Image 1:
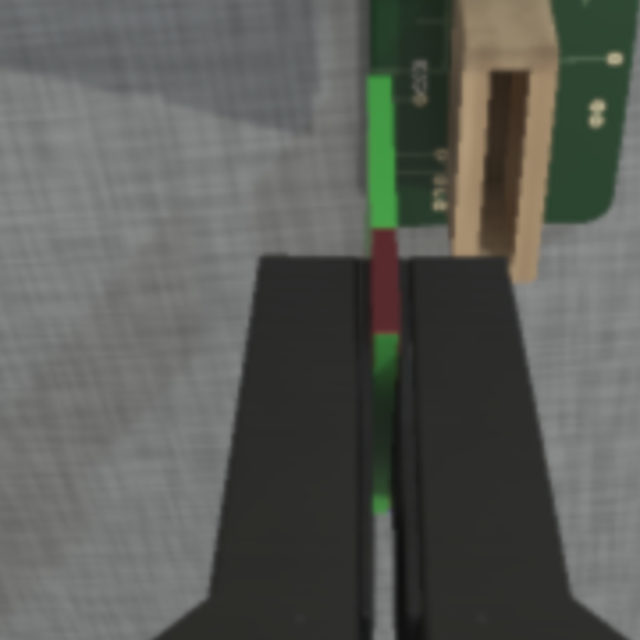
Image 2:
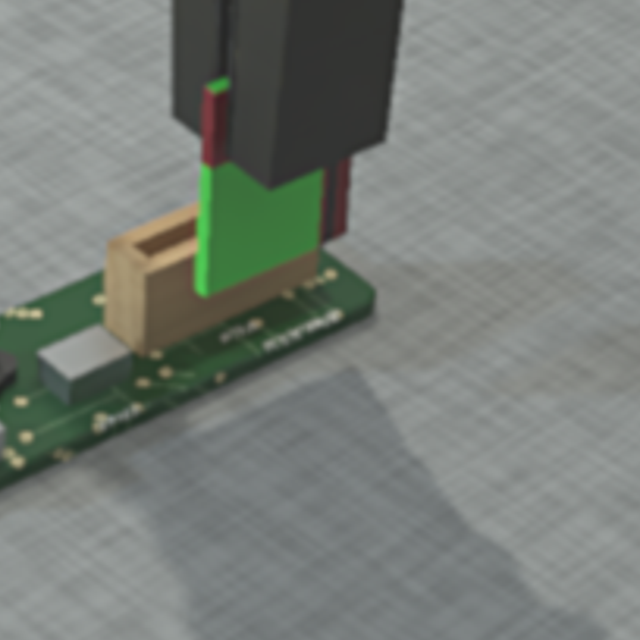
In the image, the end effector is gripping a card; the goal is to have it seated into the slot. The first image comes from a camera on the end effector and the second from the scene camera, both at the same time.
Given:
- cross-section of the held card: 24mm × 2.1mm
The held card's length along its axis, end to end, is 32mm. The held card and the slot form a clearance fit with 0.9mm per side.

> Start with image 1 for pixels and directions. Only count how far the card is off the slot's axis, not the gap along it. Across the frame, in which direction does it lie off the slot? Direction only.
left
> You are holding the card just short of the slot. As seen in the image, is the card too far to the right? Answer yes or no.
No
